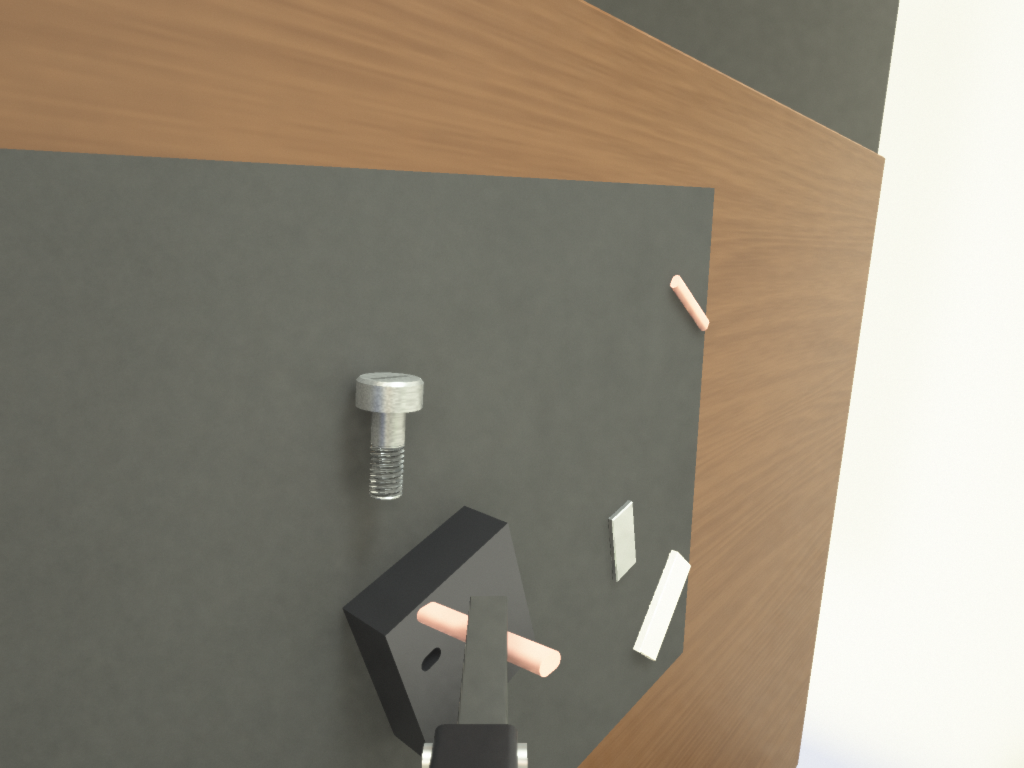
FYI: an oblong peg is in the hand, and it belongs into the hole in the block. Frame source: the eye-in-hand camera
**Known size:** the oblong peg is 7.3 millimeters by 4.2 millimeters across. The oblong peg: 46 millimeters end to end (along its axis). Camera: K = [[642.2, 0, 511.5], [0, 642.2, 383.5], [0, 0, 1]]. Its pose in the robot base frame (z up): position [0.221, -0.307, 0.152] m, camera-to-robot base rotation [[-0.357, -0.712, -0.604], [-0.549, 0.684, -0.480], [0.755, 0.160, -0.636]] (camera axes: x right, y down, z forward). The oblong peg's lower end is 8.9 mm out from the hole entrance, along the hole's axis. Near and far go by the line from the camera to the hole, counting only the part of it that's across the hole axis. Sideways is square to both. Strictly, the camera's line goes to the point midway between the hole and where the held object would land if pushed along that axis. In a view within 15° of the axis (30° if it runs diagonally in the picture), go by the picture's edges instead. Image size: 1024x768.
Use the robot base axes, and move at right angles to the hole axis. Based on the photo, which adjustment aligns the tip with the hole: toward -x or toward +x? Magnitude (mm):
25.4 mm -x
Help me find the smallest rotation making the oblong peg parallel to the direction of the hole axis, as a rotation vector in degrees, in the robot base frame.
[-2, -10, 0]
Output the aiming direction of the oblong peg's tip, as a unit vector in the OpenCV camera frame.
[-0.70, -0.01, 0.71]
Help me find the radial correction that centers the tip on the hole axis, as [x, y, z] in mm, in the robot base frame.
[-25.4, 6.3, 0.0]
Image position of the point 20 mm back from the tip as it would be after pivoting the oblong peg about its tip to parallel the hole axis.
[478, 641]
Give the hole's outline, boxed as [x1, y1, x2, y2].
[421, 647, 440, 671]
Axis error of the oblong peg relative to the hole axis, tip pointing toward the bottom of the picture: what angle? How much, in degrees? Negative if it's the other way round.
4
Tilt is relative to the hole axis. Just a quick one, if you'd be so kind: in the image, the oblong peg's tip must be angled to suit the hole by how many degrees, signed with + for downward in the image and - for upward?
-4°
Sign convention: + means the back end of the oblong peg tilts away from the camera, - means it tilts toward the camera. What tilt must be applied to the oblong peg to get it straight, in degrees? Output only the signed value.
+9
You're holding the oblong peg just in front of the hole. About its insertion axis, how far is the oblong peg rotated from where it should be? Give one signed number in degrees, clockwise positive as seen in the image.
+13°
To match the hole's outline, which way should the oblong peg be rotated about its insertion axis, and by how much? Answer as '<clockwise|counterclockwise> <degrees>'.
counterclockwise 13
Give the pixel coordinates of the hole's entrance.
[431, 659]
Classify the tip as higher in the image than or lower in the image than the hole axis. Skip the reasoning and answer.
Higher
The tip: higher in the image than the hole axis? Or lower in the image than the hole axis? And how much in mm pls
10.4 mm higher
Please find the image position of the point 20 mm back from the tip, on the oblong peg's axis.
[474, 632]
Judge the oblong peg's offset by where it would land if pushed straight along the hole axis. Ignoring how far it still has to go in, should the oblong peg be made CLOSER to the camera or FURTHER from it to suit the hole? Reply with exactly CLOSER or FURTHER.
FURTHER
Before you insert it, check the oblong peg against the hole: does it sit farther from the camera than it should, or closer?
Closer
